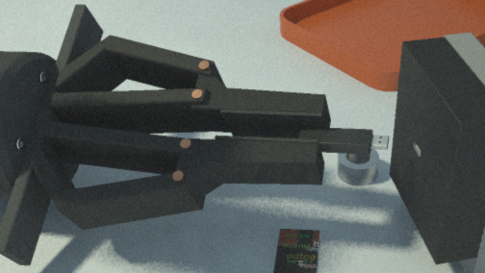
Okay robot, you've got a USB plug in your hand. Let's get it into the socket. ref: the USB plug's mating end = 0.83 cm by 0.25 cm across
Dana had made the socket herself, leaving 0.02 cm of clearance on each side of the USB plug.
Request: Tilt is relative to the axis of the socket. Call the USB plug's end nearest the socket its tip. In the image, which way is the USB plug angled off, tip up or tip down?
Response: Tip down

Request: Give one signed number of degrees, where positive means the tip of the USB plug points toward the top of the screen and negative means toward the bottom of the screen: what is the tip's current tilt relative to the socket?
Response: -11

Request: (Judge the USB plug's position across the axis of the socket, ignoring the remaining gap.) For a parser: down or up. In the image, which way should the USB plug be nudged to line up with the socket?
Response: down

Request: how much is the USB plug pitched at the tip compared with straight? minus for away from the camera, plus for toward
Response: +21°

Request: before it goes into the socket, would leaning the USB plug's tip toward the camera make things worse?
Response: yes

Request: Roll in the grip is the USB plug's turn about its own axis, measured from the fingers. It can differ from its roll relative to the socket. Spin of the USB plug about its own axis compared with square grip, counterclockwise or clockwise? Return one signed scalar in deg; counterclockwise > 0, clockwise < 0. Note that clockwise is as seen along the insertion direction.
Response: 24

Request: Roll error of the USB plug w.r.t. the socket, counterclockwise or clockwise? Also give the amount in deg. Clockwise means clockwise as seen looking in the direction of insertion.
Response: 0 deg

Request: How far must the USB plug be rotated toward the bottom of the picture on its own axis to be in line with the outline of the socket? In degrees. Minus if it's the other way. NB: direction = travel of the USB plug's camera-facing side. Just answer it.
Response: 0
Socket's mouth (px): x=417, y=149
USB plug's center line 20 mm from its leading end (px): x=341, y=140
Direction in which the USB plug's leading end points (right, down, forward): [0.98, 0.07, -0.17]
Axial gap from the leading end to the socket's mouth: 12.4 mm
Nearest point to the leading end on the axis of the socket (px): x=389, y=153
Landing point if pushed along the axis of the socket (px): x=416, y=138
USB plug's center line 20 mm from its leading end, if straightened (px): x=342, y=149
